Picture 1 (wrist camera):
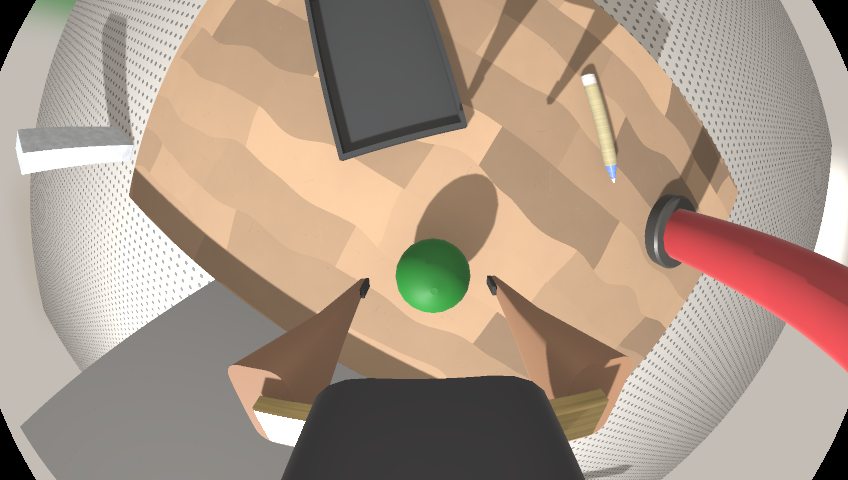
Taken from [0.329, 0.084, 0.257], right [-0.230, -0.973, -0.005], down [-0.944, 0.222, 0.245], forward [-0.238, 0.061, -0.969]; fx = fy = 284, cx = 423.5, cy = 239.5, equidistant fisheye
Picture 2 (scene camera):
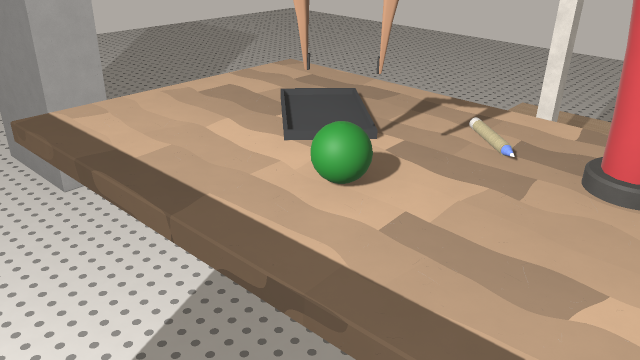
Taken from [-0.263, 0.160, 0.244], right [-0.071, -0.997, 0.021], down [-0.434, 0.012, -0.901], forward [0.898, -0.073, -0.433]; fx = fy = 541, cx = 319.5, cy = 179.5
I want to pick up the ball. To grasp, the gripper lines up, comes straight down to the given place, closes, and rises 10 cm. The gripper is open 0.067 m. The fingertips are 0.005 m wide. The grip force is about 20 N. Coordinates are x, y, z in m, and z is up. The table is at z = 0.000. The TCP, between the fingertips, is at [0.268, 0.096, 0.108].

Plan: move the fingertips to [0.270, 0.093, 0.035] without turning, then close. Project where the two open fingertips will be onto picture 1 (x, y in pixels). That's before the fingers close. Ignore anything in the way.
[389, 244] and [472, 243]

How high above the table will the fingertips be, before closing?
0.035 m

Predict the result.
It slips out as the fingers close.
